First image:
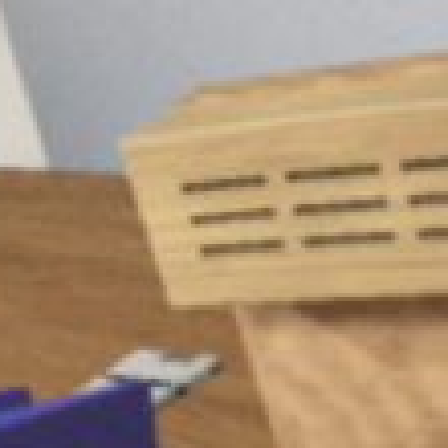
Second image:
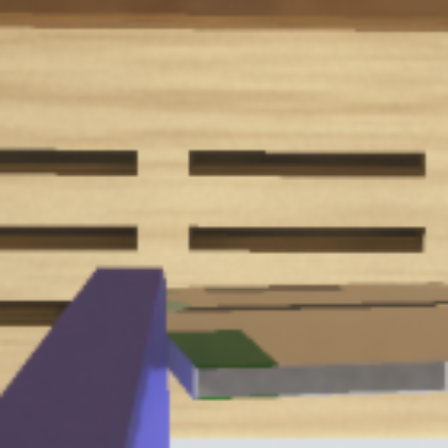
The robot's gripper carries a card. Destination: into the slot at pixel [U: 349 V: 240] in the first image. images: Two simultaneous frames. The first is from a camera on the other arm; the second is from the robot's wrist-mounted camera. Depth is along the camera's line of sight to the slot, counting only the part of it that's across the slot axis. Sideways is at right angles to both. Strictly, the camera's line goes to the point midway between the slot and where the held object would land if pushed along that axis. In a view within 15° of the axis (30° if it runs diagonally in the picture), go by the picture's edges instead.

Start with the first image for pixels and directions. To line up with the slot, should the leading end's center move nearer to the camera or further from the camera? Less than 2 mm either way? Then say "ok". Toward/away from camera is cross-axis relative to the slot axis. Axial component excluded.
Further
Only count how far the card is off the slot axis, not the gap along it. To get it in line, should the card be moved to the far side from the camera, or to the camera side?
To the far side from the camera, 3.5 mm.
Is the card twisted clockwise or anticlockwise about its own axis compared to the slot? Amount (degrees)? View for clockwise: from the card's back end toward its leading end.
Clockwise, 0.3 degrees
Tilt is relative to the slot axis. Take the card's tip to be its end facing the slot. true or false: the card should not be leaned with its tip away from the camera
false
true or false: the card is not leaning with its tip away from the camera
true
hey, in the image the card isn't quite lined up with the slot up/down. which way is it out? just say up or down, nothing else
up
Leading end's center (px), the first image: (181, 358)
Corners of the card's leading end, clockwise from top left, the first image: (140, 349), (221, 358), (224, 368), (143, 359)
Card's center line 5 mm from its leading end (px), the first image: (162, 371)
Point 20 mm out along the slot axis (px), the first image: (301, 277)
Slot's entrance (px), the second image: (307, 164)
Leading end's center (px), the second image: (286, 298)
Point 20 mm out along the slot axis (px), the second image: (308, 184)
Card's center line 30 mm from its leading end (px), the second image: (383, 371)
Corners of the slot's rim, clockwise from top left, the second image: (188, 150), (425, 152), (425, 177), (188, 176)
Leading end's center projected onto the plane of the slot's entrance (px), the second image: (287, 200)
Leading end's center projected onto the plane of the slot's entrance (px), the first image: (352, 223)
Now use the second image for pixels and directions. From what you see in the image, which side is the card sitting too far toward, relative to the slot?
The left
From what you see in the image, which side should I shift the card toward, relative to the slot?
The right
